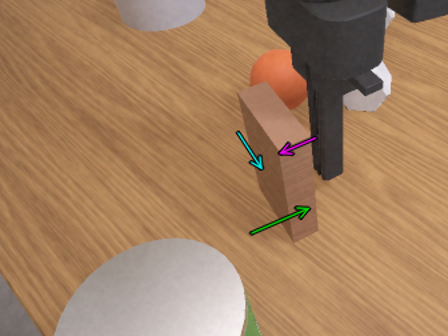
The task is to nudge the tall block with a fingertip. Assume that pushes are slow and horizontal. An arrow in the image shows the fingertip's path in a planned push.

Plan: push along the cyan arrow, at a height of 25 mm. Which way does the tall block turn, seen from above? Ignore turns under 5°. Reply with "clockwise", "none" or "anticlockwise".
none
